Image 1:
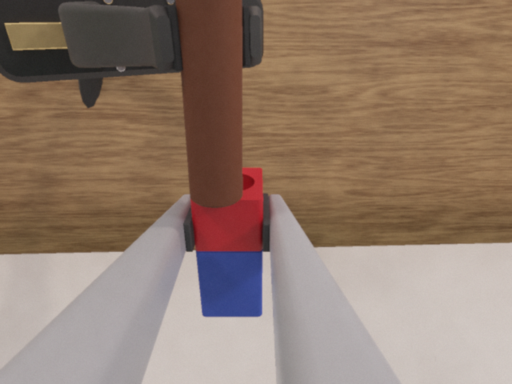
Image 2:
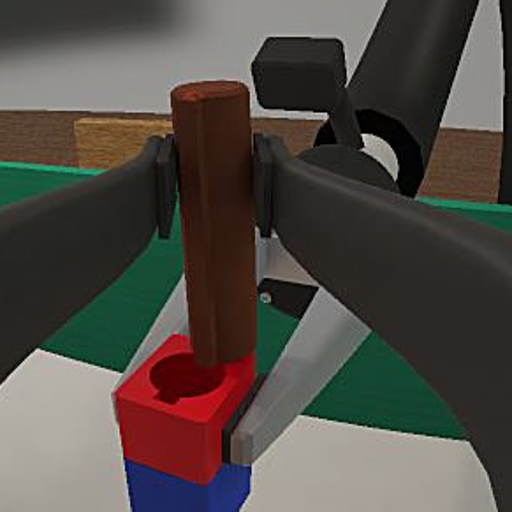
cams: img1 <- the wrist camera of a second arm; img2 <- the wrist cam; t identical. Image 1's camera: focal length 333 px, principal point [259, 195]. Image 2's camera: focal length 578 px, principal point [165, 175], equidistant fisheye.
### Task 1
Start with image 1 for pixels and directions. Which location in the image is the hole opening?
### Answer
[229, 181]
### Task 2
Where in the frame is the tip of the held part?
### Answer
[216, 197]
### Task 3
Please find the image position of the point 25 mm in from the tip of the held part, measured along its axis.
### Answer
[213, 124]
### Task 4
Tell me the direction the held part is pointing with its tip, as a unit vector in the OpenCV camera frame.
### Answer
[-0.02, 0.91, 0.41]
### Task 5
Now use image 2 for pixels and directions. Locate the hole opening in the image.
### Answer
[187, 373]
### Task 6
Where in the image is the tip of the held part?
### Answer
[223, 345]
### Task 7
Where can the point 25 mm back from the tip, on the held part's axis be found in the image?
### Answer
[219, 262]
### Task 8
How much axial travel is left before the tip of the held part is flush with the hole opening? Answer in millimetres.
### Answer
0.4 mm
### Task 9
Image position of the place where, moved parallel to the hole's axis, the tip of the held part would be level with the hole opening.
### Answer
[223, 347]
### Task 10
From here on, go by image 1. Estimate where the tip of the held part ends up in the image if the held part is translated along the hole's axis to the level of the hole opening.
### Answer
[216, 198]
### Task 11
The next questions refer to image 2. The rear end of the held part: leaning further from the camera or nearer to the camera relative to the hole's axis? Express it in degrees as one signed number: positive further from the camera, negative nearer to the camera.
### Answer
-0.8
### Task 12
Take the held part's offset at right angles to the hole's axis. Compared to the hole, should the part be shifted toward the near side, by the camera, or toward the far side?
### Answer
Toward the near side, 11.5 mm.
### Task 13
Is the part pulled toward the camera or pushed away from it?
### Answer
pushed
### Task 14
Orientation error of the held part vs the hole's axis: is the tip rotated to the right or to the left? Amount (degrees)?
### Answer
1.5° right
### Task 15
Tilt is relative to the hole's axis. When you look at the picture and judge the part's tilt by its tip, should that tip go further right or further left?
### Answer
The tip should go further left.
